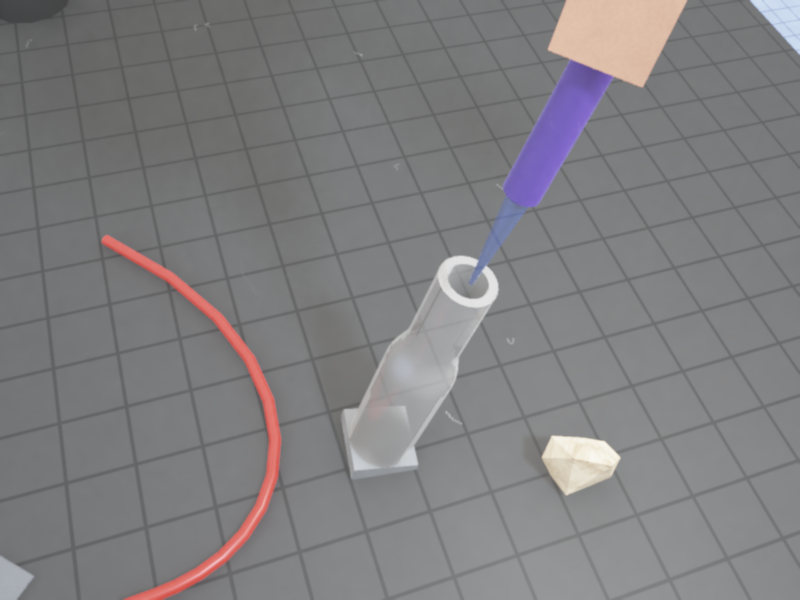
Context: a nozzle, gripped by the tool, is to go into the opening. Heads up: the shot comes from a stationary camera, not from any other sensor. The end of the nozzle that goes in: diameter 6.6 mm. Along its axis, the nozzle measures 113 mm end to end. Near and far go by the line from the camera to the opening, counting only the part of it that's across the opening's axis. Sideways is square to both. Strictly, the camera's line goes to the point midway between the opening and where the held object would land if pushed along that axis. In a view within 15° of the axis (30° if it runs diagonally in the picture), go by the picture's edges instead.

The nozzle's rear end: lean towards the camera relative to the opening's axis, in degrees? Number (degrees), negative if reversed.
-7
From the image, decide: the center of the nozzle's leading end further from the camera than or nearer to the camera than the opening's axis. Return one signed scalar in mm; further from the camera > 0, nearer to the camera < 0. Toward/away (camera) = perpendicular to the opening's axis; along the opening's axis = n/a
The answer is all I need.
-11.5
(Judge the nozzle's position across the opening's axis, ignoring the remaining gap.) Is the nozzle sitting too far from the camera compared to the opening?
No
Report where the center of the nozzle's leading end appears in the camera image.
(470, 283)
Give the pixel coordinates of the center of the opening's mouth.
(468, 281)
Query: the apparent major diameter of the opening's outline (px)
44
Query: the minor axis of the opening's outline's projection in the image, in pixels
32
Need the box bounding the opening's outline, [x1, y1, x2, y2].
[447, 263, 488, 299]
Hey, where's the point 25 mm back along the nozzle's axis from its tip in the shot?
(506, 219)
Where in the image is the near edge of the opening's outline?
(460, 295)
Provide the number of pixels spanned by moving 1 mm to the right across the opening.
3.3
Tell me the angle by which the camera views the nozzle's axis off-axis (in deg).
50
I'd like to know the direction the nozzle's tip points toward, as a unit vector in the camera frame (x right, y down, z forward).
[-0.31, 0.66, 0.69]
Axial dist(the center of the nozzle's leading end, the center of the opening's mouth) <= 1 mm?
No
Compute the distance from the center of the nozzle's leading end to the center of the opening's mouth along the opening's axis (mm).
12.3
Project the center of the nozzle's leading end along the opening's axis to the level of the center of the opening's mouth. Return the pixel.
(456, 307)
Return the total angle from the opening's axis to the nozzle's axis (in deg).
7
